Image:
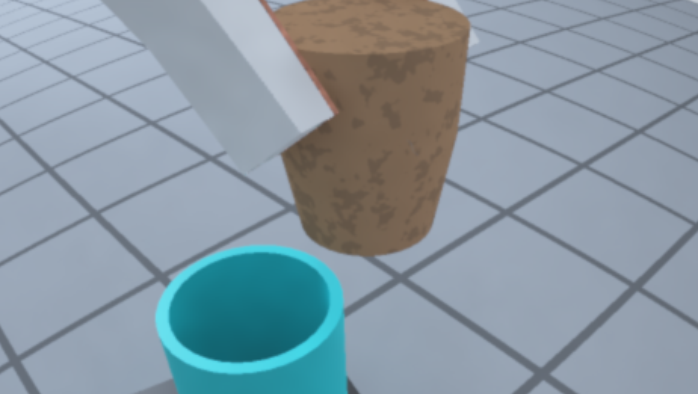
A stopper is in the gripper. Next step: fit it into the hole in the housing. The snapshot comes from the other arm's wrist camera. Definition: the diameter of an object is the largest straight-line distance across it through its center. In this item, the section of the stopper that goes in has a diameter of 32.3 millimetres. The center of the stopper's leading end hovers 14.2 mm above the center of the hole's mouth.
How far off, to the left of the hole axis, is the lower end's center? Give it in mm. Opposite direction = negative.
-24.8
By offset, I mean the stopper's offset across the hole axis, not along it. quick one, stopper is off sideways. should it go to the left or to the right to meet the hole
to the left
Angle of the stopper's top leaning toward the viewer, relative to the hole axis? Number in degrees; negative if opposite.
0
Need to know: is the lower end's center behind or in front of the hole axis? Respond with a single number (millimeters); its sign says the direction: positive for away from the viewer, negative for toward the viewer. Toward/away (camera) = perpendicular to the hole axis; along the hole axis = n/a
6.1
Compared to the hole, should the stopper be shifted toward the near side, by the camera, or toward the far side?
Toward the near side, 6.1 mm.
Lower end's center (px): (367, 216)
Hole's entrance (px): (248, 302)
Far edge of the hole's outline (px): (249, 252)
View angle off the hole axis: 49°
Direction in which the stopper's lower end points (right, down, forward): [0.04, 0.68, 0.73]
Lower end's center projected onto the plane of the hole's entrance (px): (367, 272)
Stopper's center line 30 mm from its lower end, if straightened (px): (365, 72)
